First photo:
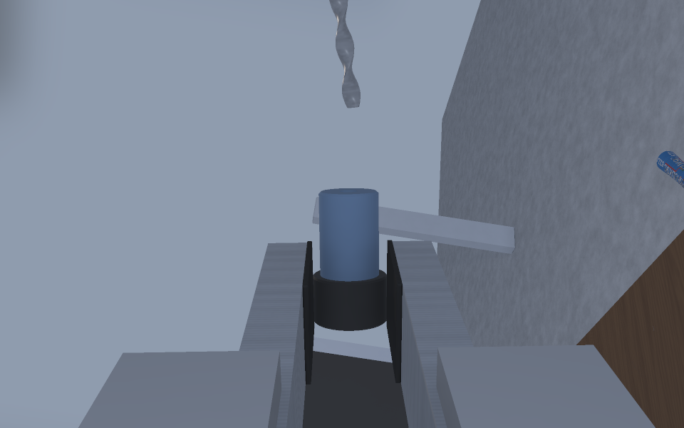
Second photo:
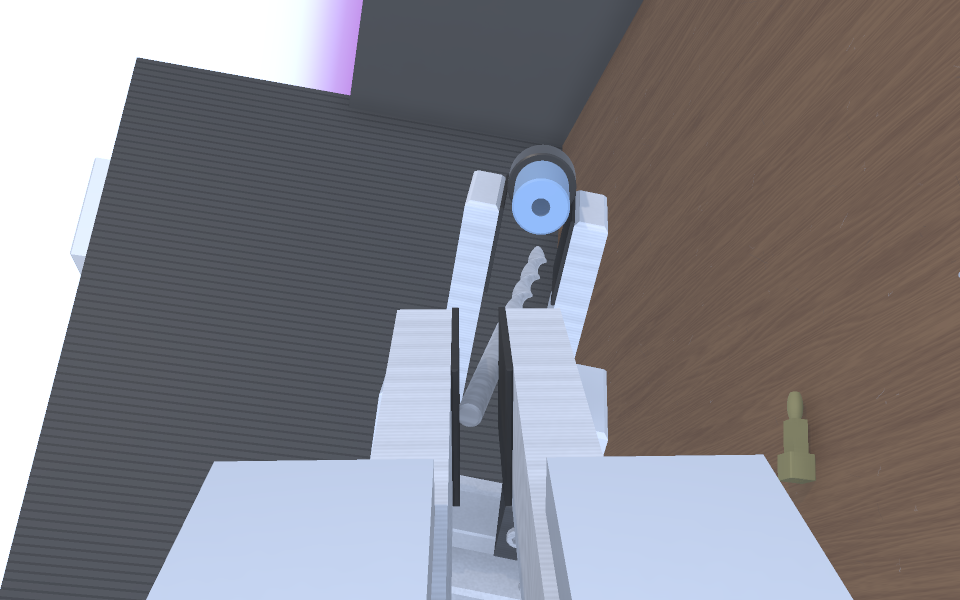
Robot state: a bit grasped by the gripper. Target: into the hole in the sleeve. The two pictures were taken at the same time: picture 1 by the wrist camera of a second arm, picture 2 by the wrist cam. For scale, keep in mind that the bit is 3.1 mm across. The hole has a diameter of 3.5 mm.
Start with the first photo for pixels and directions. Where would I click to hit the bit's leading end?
(353, 107)
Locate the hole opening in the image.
(348, 191)
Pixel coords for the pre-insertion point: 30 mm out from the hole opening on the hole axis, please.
(346, 19)
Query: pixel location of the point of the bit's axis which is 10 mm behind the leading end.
(345, 47)
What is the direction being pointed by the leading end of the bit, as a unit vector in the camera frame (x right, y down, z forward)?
[0.14, 0.97, 0.20]
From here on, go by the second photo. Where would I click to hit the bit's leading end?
(540, 254)
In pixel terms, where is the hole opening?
(540, 207)
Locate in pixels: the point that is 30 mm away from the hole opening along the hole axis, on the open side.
(538, 258)
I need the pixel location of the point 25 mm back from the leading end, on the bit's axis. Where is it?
(515, 310)
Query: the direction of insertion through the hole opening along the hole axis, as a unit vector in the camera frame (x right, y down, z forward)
[0.07, -0.36, 0.93]
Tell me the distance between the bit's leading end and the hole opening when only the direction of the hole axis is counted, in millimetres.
14.8 mm
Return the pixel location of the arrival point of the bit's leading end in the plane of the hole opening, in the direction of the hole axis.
(541, 229)
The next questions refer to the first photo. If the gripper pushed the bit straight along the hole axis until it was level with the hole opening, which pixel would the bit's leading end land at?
(354, 193)
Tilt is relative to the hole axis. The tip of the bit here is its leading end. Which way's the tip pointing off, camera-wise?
Away from the camera.
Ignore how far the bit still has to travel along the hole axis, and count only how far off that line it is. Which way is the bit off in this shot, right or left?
It's off to the right.
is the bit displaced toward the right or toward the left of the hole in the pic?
toward the right
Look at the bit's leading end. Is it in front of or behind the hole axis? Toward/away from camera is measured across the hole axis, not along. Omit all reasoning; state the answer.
In front
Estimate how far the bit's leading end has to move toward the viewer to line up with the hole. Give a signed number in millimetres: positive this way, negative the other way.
-4.2
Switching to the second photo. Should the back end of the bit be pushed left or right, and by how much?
Right, 8°
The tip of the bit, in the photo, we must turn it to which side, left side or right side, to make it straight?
left
